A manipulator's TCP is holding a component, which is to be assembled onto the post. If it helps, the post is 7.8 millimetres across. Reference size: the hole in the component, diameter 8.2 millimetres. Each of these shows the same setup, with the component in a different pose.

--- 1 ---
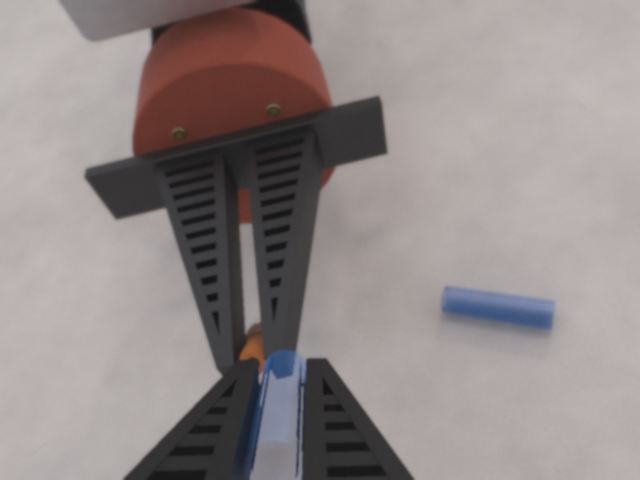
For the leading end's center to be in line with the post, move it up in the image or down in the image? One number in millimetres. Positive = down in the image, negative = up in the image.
0
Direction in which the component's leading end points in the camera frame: [-0.02, -0.20, 0.98]

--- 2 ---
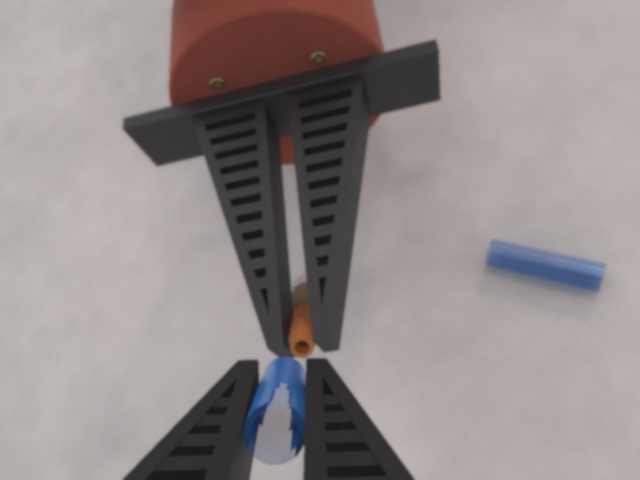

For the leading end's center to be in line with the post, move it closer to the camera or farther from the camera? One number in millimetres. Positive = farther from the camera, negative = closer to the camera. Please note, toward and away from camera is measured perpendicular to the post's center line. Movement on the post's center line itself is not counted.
-3
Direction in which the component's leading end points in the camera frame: [-0.02, 0.02, 1.00]

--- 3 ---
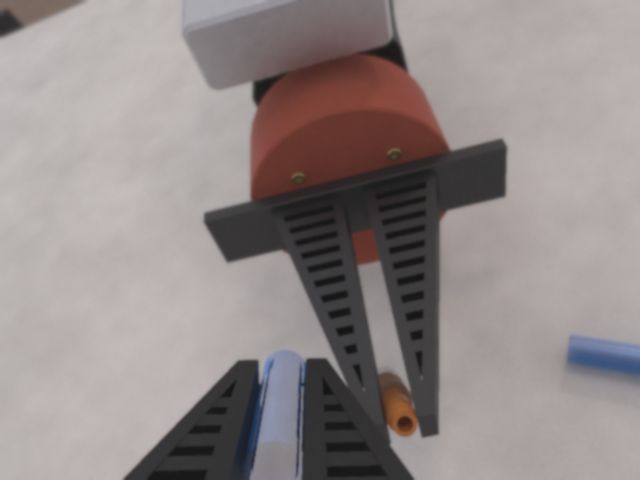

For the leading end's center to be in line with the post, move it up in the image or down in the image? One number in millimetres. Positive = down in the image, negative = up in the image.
13
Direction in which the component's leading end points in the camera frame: [-0.02, -0.20, 0.98]

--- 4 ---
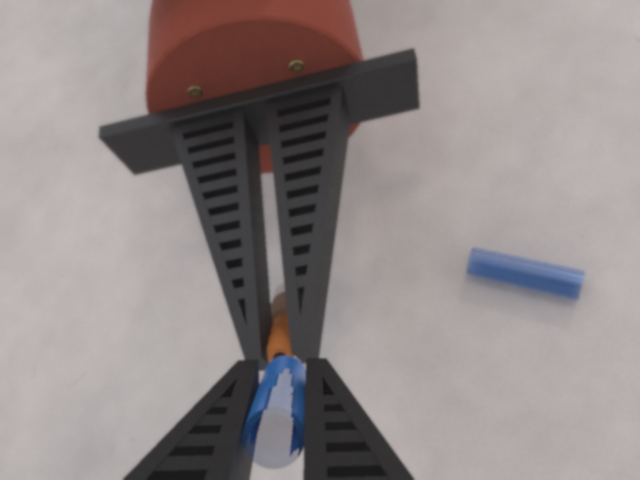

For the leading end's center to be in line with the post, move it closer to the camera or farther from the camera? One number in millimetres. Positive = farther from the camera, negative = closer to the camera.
-1
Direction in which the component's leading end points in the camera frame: [-0.02, -0.01, 1.00]
